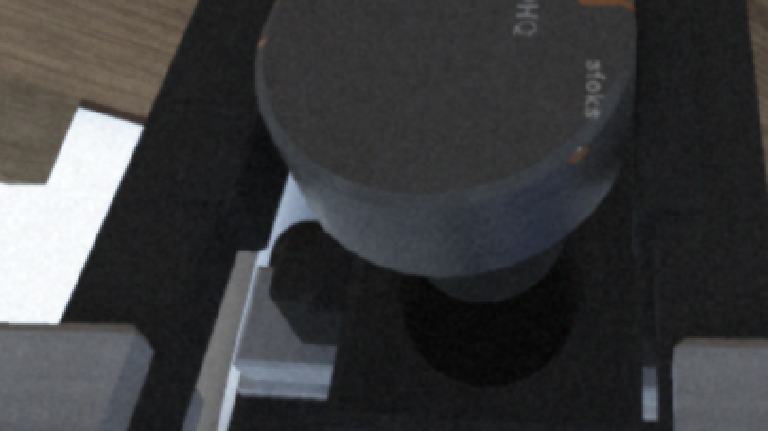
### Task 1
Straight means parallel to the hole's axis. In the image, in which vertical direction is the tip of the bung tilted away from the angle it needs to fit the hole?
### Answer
Down
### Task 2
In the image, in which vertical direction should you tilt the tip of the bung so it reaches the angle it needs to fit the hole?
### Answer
Up
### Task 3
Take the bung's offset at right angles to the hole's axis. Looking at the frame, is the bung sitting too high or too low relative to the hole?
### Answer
Too high
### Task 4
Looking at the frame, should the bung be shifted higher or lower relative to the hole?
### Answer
Lower
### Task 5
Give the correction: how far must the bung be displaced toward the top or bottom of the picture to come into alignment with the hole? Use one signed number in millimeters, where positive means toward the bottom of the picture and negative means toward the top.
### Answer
+2.9 mm
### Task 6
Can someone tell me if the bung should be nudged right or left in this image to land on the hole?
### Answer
It should be nudged right.
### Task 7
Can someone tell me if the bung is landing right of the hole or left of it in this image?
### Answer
It's landing left of it.
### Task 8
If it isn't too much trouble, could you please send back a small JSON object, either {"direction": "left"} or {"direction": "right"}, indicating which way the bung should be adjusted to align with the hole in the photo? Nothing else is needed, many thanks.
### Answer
{"direction": "right"}
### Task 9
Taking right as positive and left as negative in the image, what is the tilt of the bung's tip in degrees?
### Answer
9°
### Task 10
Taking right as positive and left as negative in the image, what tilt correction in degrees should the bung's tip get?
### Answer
-9°
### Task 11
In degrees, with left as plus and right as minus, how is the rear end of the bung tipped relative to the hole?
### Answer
+9°
